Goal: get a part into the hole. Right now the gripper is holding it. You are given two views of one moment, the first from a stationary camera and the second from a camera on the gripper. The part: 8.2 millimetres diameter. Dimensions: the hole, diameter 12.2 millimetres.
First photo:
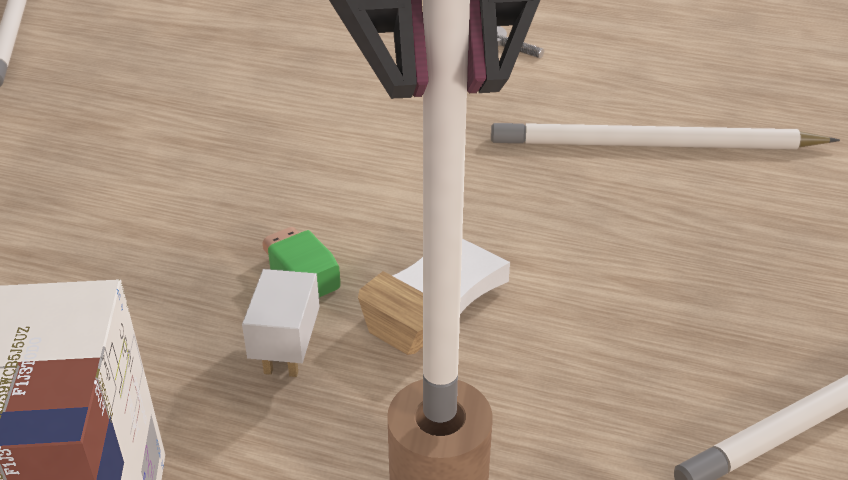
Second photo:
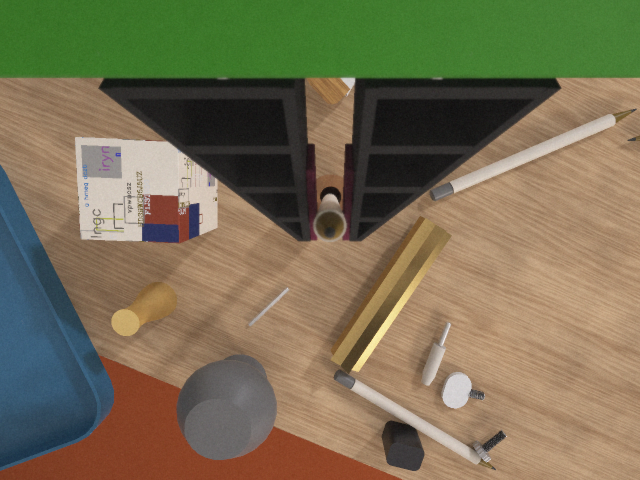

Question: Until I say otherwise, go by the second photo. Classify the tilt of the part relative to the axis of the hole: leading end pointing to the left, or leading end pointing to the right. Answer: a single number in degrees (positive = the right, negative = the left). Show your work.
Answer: Leading end at (329, 200)
50 mm back along its center line: (329, 206)
If it were straight, that would be at (329, 206)
The difference has a component of 0.0 px to the left
At about 2.29 px/mm, that's 0.0 / 2.29 = 0.0 mm
Its back end leans asin(0.0 / 50) = 0° that way
Answer: 0
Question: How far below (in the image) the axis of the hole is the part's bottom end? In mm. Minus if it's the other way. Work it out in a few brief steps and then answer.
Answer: Leading end at (329, 200), hole at (330, 197)
Gap along the axis ≈ 3.4 mm
Pushed straight in, it lands at (329, 200)
Its miss has a component of 3.1 px toward the bottom of the picture
Scale that way ≈ 1.75 px/mm
Offset = 3.1 / 1.75 = 1.8 mm
Answer: 1.8
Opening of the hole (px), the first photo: (440, 415)
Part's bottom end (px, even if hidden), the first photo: (439, 412)
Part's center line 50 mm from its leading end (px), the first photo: (442, 253)
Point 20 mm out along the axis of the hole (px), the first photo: (440, 358)
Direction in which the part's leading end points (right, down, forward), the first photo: [0.00, 0.78, 0.63]
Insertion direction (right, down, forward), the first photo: [0.00, 0.78, 0.63]
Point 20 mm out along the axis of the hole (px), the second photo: (330, 198)
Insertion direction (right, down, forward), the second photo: [0.00, -0.15, 0.99]
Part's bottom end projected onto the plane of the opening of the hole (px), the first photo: (439, 421)
